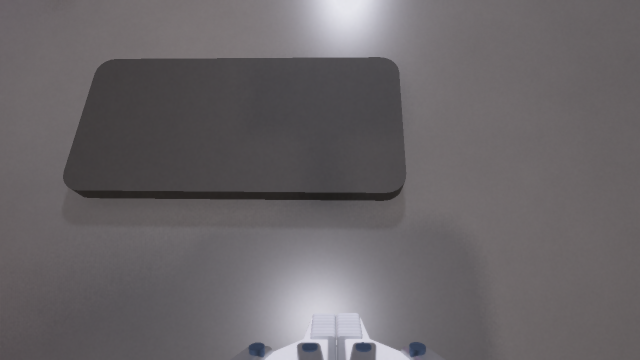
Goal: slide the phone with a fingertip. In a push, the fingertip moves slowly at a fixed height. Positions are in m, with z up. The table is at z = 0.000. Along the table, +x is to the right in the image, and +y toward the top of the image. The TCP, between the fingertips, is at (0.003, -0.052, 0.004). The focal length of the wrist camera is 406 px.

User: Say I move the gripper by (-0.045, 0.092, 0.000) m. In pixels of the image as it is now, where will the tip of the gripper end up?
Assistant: (232, 115)

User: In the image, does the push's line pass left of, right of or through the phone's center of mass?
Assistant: Through it

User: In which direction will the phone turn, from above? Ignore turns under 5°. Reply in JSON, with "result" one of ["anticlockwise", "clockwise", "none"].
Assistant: {"result": "none"}
